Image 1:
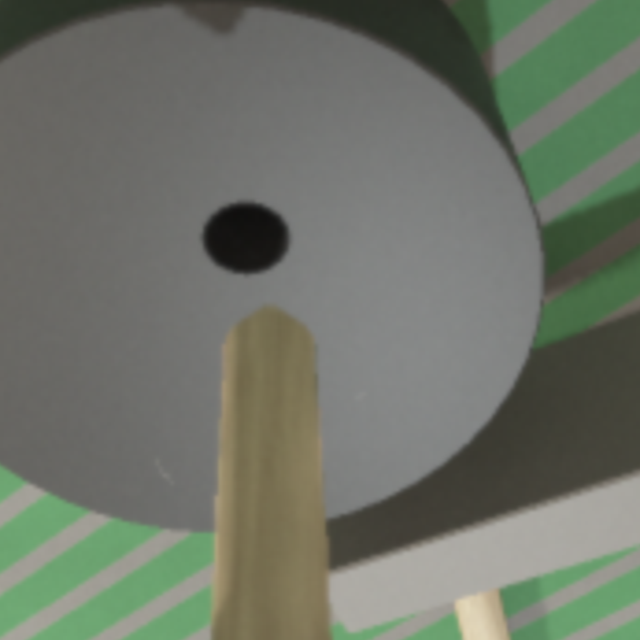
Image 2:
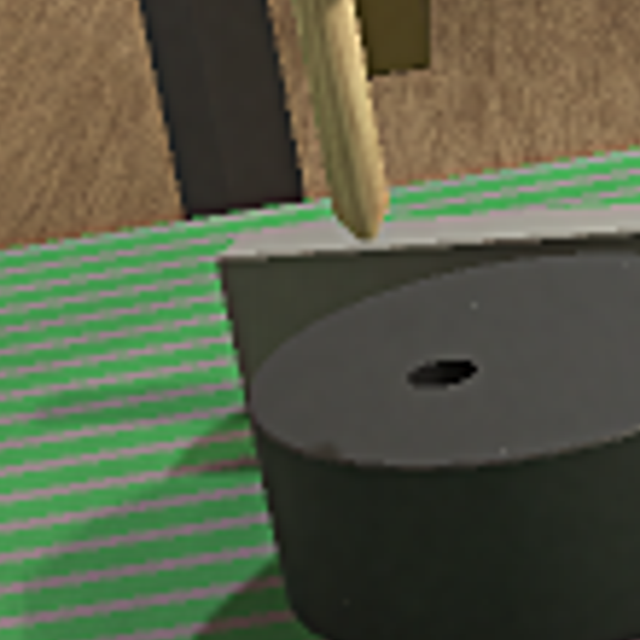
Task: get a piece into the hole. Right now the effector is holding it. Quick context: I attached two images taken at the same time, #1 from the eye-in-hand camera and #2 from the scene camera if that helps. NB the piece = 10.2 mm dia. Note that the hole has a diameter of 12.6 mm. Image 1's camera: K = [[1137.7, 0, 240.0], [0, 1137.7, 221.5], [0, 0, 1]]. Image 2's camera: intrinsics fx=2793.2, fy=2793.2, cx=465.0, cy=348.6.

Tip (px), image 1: [269, 314]
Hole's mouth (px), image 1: [246, 239]
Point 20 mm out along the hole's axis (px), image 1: [243, 327]
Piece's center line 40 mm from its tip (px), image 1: [271, 598]
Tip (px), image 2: [367, 239]
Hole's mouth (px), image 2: [442, 373]
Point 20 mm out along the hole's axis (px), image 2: [423, 270]
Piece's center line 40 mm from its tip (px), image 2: [326, 20]
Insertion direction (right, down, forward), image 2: [0.16, 0.92, 0.36]
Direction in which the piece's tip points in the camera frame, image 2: [0.16, 0.92, 0.36]
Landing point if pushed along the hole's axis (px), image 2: [395, 389]
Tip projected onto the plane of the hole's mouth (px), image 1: [269, 185]
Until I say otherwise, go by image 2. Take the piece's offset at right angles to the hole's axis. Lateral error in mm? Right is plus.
-8.7 mm
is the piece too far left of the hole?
yes
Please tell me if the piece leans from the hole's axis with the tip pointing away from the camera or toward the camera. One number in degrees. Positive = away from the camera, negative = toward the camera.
0
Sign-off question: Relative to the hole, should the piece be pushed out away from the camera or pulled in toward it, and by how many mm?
Out away from the camera, 3.7 mm
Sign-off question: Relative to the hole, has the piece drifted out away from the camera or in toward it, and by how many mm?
In toward the camera, 3.7 mm
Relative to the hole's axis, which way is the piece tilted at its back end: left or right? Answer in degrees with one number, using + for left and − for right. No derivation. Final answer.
0
